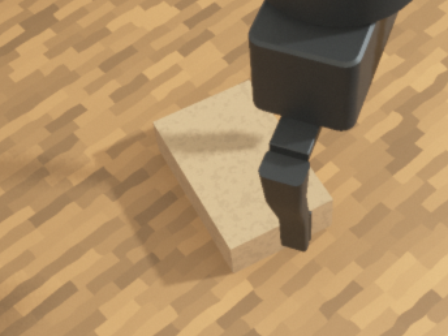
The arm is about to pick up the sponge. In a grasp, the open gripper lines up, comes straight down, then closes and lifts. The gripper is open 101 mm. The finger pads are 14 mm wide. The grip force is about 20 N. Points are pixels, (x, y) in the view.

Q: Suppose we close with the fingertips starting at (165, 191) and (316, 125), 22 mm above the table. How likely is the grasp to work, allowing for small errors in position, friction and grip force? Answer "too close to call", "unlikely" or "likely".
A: likely
